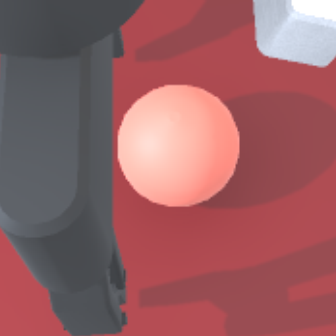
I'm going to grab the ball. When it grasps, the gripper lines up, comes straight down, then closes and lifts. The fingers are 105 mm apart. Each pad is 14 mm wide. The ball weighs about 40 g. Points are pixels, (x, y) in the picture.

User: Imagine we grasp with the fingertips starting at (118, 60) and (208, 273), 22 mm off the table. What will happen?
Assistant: It's held firmly, and lifts cleanly.
